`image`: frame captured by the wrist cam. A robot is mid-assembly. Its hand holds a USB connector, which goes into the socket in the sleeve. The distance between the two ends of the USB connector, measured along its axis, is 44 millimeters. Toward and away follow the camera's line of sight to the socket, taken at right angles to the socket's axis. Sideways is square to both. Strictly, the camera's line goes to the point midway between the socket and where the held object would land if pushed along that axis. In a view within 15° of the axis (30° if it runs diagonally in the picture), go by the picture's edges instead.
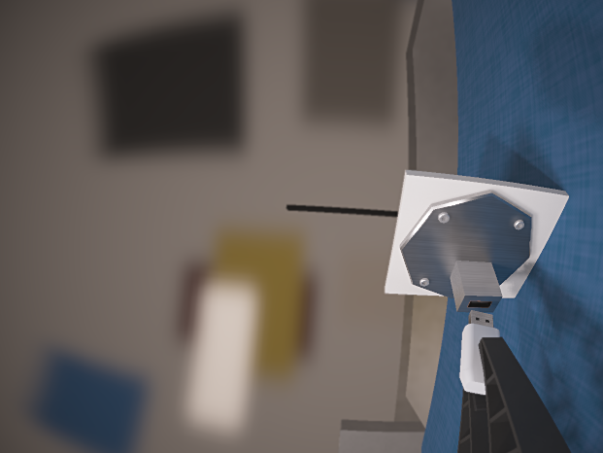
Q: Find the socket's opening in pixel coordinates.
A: [479, 304]
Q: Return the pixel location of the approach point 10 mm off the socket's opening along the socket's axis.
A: [483, 320]
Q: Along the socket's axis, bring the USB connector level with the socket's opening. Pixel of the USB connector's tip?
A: [478, 304]
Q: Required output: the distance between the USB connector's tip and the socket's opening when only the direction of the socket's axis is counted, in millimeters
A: 6.9 mm
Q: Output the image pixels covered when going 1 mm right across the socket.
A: 1.9
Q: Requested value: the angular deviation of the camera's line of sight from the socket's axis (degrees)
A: 55°
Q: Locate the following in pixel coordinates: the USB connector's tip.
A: [480, 315]
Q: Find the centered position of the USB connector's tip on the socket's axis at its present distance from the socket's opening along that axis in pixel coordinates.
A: [482, 315]
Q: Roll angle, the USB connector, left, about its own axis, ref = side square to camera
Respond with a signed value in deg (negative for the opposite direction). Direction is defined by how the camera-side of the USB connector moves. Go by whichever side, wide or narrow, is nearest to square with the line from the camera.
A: -21
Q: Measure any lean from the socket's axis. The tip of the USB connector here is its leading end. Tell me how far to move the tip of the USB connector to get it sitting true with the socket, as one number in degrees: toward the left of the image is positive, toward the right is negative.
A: 8°
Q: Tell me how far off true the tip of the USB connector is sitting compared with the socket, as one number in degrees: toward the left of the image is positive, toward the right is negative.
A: -8°
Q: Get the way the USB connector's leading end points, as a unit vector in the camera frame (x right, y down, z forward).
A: [0.30, -0.53, 0.79]
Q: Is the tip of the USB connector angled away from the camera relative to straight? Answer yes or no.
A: yes
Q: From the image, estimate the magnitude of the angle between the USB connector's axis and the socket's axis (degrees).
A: 16°
